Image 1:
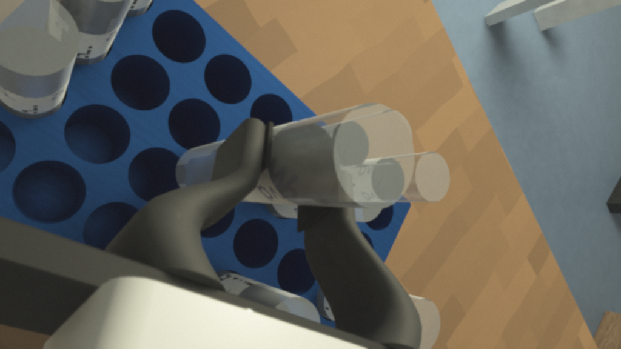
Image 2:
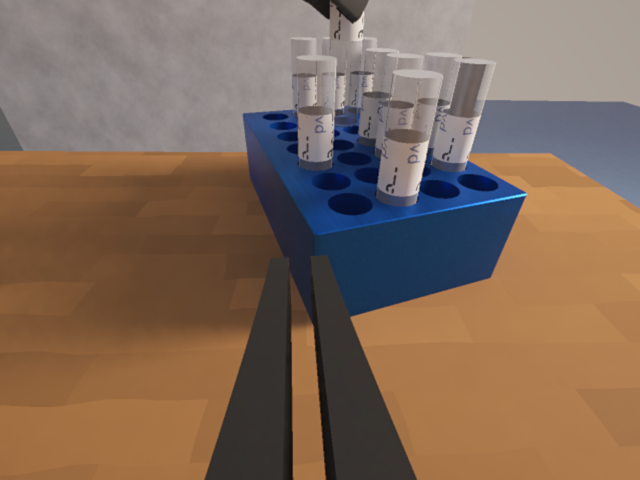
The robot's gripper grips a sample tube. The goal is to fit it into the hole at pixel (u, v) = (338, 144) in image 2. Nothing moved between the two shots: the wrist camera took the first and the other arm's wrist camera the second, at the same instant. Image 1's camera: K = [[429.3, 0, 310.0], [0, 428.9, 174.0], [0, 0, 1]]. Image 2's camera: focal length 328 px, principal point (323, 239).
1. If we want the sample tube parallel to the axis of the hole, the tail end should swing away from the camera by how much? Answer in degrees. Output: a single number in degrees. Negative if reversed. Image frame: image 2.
1

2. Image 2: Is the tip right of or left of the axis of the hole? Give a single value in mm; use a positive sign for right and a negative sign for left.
2.0

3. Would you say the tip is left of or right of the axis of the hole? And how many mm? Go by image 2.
2.0 mm right

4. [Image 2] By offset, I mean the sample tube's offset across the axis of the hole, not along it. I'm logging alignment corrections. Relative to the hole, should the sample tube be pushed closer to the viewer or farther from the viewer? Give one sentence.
It should be pushed closer to the viewer.

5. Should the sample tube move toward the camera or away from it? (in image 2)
toward
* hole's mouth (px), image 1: (210, 211)
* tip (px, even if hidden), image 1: (201, 173)
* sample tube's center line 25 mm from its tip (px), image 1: (223, 170)
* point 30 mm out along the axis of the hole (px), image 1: (237, 212)
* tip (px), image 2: (342, 123)
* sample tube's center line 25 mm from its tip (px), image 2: (343, 87)
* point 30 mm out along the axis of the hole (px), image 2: (340, 101)
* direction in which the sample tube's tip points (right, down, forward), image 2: [0.00, 0.80, 0.60]
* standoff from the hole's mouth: 10.3 mm
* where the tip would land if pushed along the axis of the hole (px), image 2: (341, 136)
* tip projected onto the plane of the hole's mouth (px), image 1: (193, 174)

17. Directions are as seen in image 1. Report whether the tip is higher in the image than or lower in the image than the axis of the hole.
higher

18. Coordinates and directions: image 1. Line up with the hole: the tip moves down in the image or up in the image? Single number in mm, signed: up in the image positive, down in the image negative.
-16.5
